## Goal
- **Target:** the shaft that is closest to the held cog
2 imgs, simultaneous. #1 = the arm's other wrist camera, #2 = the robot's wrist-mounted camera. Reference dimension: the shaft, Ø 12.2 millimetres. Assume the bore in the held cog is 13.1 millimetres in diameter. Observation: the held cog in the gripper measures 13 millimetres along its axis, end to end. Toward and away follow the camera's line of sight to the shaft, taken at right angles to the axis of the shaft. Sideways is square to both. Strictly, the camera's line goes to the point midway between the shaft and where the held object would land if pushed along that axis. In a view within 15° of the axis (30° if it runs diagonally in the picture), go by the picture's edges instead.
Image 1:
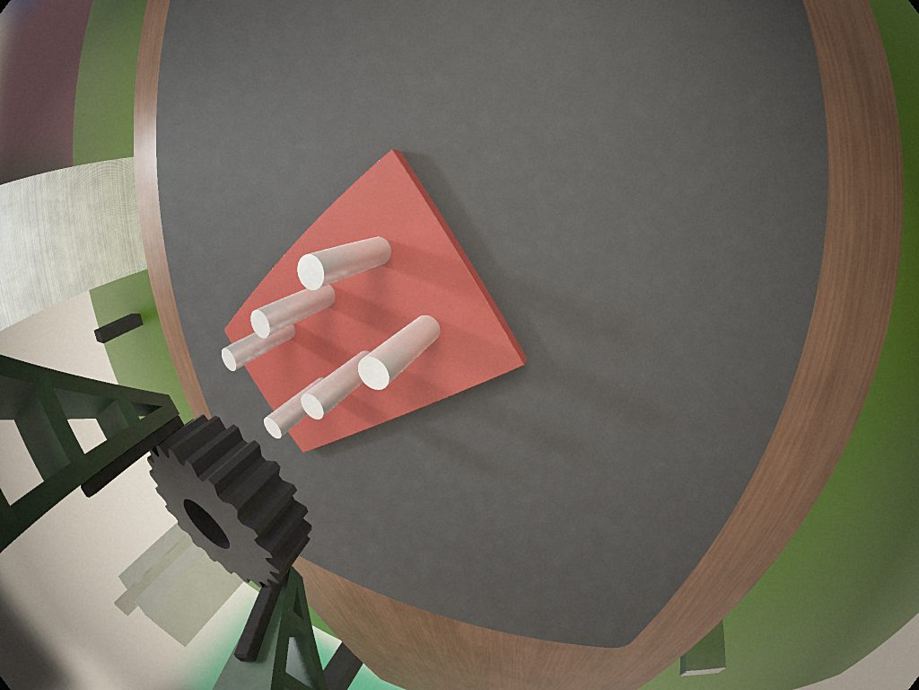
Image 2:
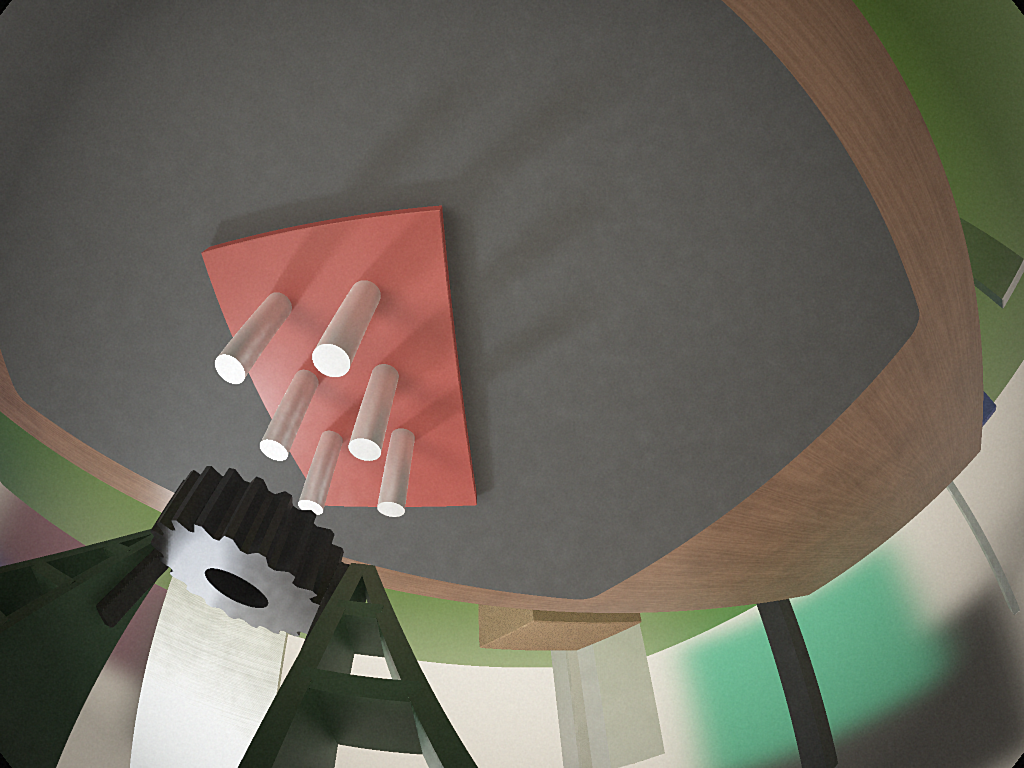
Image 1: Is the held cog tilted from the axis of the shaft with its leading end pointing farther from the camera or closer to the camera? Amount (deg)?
9° farther

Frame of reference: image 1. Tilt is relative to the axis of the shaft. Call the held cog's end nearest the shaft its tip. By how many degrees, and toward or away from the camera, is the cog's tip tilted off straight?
9 degrees, away from the camera.

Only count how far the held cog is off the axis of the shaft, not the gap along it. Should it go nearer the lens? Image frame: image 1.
No

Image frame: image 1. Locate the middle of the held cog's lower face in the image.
(242, 488)

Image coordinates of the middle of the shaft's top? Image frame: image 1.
(373, 373)

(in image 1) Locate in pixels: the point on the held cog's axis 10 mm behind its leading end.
(214, 516)

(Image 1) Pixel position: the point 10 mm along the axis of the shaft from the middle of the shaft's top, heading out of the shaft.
(356, 387)

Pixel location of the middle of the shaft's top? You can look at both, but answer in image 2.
(331, 360)

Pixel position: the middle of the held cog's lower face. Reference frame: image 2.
(258, 536)

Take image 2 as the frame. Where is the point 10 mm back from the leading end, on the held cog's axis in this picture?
(241, 576)

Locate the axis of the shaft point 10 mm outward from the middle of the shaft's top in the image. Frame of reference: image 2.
(320, 382)

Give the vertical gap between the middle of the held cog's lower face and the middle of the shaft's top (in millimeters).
59

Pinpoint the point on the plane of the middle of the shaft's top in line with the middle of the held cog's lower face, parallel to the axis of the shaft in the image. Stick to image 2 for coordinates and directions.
(330, 358)

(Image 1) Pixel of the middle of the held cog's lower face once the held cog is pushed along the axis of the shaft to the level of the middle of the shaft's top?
(374, 372)

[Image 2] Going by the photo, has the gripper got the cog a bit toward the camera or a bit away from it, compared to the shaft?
A bit toward the camera, 1 mm.

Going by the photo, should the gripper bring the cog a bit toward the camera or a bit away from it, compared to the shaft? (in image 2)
A bit away from the camera, 1 mm.
